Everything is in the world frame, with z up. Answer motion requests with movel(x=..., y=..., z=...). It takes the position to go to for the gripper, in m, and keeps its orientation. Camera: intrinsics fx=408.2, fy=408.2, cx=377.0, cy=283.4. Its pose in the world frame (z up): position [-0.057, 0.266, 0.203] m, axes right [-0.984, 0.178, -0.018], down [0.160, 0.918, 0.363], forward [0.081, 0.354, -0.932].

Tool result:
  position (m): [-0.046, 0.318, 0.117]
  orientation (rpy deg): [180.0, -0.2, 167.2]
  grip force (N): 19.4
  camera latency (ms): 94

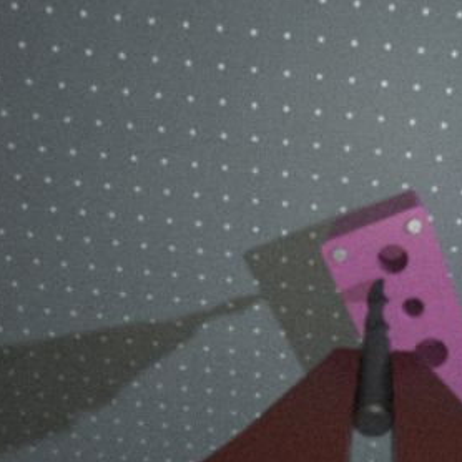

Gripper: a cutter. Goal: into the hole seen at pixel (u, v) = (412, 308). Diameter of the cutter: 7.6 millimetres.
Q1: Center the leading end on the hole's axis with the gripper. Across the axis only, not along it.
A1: movel(x=-0.056, y=0.329, z=0.117)
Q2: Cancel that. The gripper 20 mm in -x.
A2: movel(x=-0.066, y=0.318, z=0.117)
